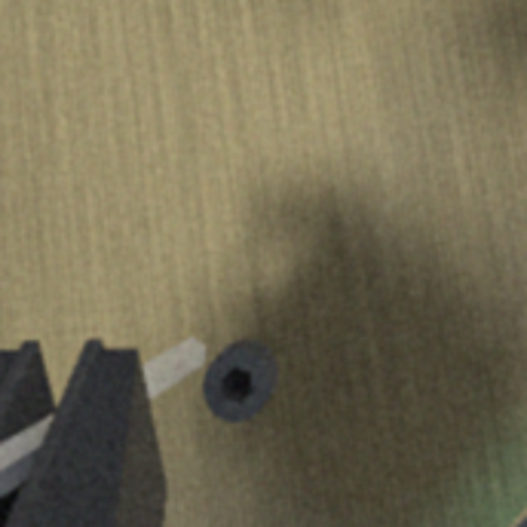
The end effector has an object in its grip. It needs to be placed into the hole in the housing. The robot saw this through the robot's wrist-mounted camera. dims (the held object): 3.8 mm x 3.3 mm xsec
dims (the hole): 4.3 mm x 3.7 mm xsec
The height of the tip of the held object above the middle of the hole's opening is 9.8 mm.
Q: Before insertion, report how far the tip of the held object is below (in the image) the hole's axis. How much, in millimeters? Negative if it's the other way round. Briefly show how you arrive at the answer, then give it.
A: Tip at [191, 354], hole at [236, 385]
Gap along the axis ≈ 9.8 mm
Pushed straight in, it lands at [216, 329]
Its miss has a component of 55.7 px up in the image
Scale that way ≈ 8.63 px/mm
Offset = 55.7 / 8.63 = 6.5 mm
=> -6.5
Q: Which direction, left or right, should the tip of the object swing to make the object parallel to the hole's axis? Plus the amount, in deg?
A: Left, 2°
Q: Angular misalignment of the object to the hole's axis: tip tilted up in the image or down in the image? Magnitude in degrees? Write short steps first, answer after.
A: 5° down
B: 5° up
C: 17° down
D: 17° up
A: Tip at [191, 354]
30 mm back along its center line: [73, 426]
If it were straight, that would be at [82, 460]
The difference has a component of 34.1 px up in the image
At about 12.22 px/mm, that's 34.1 / 12.22 = 2.8 mm
Its back end leans asin(2.8 / 30) = 5° that way, so its tip points down in the image
=> A
